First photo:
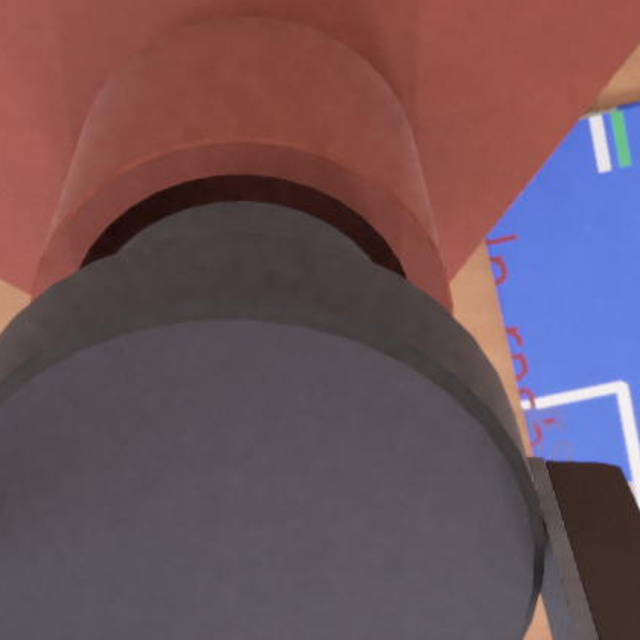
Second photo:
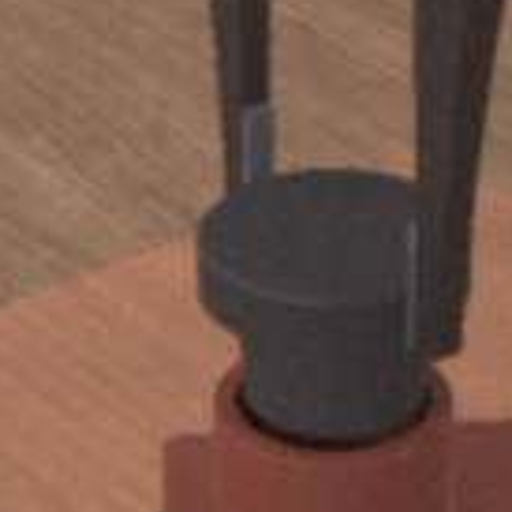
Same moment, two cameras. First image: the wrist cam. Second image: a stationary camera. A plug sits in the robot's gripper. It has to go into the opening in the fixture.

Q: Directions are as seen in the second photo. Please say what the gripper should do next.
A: It's lined up and straight, so push it straight in.
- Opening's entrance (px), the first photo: (241, 331)
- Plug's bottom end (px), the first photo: (241, 342)
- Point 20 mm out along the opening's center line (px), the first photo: (236, 466)
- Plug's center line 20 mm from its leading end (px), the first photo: (236, 480)
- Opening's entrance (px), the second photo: (333, 397)
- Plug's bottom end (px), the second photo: (333, 388)
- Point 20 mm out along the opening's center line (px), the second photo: (333, 295)
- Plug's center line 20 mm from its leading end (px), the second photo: (334, 286)
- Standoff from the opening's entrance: 1.8 mm
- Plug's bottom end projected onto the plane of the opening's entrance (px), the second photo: (333, 397)
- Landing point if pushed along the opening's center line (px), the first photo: (242, 331)
